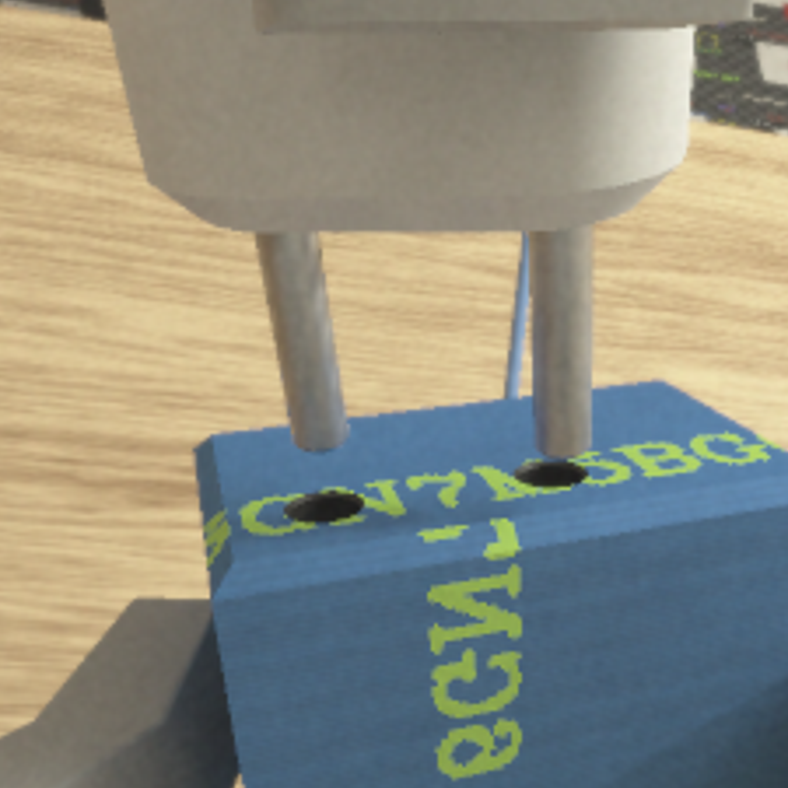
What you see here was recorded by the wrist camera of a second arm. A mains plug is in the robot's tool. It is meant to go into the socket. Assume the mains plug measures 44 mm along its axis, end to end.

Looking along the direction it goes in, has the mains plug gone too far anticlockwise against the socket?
No
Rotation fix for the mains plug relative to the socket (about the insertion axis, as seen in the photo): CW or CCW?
CCW
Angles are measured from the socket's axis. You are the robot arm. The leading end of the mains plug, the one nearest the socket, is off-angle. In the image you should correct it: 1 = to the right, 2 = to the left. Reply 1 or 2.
2
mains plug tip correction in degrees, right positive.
-2.0
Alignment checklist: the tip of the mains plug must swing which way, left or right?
left
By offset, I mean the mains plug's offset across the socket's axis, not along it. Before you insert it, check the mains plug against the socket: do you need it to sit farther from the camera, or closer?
Farther
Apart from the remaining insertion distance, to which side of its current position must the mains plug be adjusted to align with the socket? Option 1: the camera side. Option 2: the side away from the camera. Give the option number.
2
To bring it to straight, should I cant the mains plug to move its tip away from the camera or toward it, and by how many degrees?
Tip toward the camera, 8.6°
